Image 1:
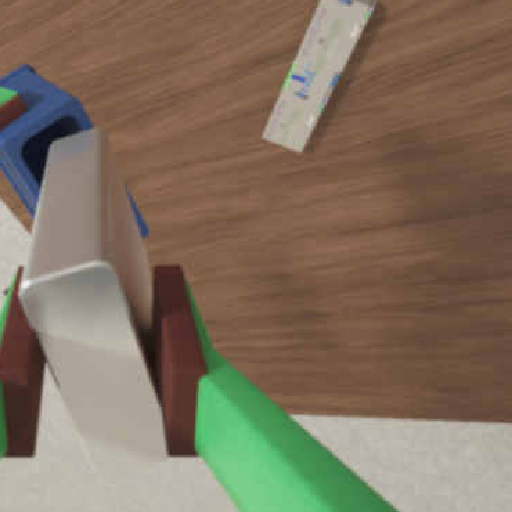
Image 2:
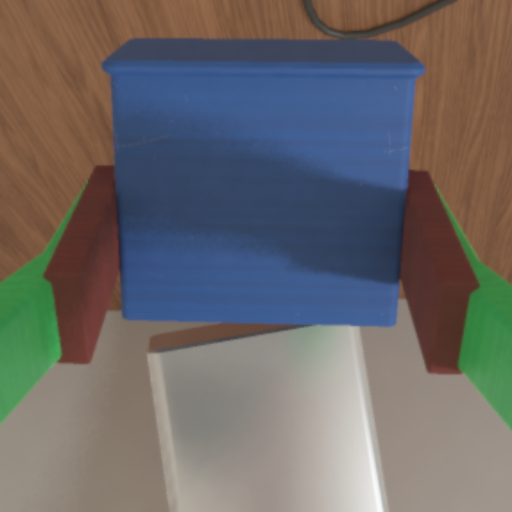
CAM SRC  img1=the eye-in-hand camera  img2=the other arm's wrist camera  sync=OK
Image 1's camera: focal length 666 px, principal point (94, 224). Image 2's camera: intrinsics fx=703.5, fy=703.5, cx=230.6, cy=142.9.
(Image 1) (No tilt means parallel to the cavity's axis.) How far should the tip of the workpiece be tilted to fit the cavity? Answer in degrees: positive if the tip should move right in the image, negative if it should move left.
-22°
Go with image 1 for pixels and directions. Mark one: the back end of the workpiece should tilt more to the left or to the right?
right
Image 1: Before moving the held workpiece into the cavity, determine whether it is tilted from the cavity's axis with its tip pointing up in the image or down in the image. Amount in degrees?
1° up
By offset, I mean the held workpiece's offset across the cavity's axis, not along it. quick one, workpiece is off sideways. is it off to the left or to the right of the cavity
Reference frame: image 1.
to the right
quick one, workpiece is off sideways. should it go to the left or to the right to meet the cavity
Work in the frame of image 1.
to the left
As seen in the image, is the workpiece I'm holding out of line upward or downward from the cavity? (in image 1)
downward
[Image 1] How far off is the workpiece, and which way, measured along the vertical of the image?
0.8 mm toward the bottom
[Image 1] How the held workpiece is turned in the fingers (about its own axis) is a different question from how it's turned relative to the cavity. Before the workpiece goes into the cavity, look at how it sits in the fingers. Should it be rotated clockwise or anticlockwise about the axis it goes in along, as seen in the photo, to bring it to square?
It should be rotated clockwise.
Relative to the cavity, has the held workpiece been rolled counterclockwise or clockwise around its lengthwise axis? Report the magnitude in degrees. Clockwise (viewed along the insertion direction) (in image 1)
10° clockwise
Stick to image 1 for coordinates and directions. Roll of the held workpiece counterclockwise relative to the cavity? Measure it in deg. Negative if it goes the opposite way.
-10
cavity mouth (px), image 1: (81, 192)
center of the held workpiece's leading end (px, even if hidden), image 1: (100, 204)
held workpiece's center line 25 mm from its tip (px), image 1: (100, 238)
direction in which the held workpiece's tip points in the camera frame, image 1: [0.00, -0.40, 0.92]
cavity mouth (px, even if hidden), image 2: (258, 290)
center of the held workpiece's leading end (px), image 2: (249, 325)
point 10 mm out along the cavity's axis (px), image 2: (257, 330)
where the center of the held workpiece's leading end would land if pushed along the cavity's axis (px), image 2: (250, 286)
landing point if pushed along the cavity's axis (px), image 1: (88, 193)
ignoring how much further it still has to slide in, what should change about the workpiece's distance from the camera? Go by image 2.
make it closer
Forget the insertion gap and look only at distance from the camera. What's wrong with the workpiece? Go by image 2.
Too far from the camera.
